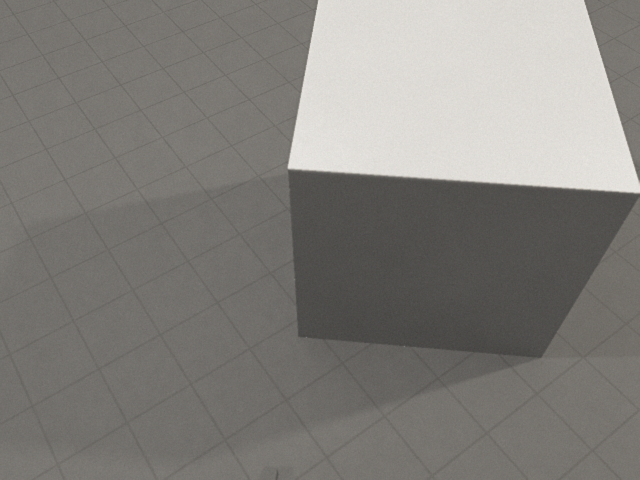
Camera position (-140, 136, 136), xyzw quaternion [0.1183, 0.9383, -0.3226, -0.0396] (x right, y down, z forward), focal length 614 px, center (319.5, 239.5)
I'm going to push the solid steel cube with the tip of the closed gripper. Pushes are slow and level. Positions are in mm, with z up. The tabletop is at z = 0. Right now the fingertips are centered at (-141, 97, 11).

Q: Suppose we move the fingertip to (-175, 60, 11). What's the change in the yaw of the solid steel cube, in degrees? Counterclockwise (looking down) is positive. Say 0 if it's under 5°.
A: 0

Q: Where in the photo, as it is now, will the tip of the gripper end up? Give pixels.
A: (386, 288)

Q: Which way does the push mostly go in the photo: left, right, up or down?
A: up

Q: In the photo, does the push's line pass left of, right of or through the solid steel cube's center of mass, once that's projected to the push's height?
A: Through it

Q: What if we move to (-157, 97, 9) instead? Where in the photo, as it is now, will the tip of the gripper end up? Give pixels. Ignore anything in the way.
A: (357, 461)

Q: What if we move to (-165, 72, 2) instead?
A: (356, 359)

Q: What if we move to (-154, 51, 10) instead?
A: (293, 281)

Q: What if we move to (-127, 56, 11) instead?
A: (183, 319)
